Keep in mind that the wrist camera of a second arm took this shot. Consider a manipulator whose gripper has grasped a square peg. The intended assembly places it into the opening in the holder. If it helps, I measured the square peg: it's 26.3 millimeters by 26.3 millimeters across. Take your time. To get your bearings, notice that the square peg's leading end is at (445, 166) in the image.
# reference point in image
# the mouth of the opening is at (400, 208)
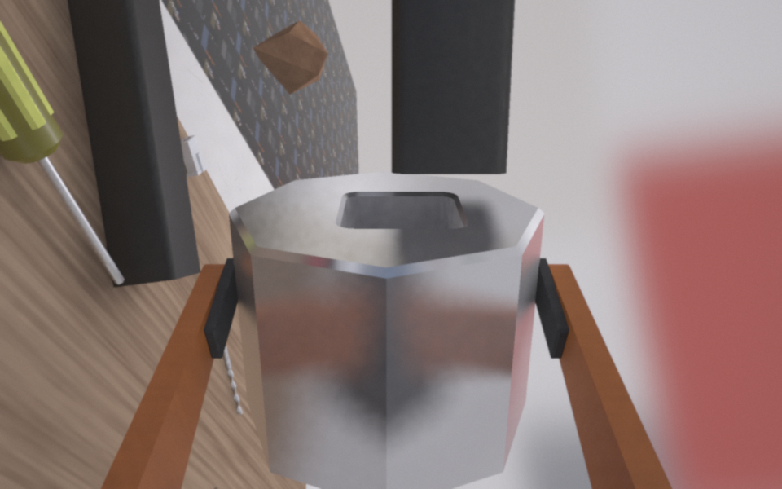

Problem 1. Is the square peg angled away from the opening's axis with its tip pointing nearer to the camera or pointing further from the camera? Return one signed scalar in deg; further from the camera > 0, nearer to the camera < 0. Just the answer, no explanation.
-6

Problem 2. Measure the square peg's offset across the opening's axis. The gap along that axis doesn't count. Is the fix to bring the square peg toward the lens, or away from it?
Toward the lens, 12 mm.

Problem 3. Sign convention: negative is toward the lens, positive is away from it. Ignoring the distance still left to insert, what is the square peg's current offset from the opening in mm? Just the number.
12

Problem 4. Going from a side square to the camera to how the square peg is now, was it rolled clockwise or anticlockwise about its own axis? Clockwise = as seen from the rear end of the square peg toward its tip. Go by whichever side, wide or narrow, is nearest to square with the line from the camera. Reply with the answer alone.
anticlockwise

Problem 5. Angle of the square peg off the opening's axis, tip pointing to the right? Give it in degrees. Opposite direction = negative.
0
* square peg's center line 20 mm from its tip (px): (447, 81)
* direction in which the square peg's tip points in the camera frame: [0.00, 0.97, 0.26]
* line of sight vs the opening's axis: 73 deg
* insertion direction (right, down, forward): [0.00, 0.93, 0.36]
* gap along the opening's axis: 7 mm
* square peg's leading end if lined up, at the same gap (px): (401, 178)
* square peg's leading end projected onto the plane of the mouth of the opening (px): (444, 194)
